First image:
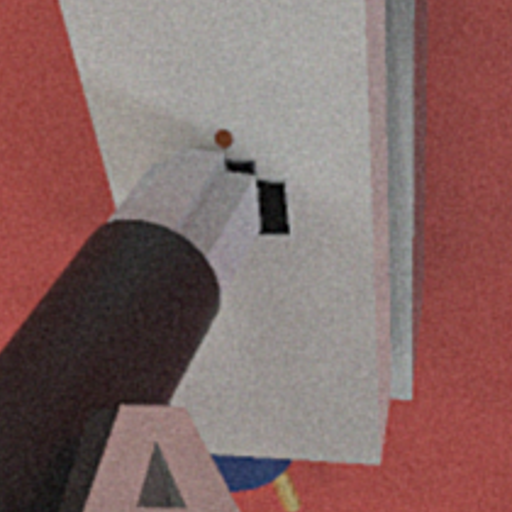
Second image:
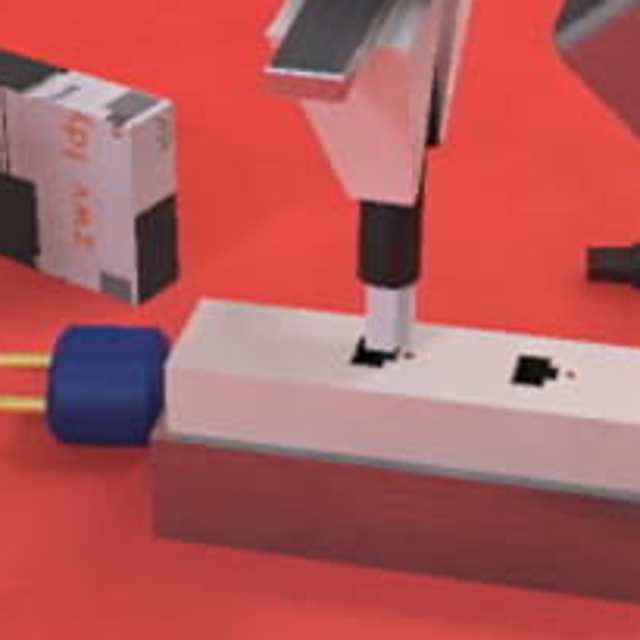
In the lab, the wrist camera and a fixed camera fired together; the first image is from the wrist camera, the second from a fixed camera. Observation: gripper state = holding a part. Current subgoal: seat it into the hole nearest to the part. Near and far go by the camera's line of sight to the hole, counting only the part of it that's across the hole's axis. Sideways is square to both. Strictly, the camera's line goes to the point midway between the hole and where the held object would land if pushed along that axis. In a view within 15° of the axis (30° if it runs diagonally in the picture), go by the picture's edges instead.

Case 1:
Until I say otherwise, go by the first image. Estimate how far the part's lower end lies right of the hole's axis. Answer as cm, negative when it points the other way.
-0.33
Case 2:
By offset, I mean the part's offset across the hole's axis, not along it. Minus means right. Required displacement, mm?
-3.3 mm
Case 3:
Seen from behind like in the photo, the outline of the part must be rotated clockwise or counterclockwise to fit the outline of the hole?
counterclockwise
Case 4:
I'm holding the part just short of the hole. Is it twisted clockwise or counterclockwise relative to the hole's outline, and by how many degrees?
Clockwise, 3 degrees.
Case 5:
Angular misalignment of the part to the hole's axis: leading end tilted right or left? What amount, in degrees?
right, 6°
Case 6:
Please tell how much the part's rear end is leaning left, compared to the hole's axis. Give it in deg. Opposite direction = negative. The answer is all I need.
6
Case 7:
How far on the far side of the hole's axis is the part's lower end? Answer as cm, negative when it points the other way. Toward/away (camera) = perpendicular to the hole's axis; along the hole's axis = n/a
-0.15
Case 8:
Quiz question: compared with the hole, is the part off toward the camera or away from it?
Toward it
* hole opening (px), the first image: [235, 207]
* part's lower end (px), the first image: [207, 195]
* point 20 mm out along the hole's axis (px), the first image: [191, 322]
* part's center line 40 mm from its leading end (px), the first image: [32, 464]
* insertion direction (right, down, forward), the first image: [0.14, -0.73, 0.67]
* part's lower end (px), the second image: [386, 340]
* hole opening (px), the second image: [371, 352]
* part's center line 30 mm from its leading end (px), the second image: [391, 213]
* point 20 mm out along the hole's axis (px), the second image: [371, 272]
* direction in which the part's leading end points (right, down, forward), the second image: [-0.02, 0.94, 0.34]
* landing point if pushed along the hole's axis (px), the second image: [386, 348]
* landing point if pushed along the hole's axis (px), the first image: [212, 185]
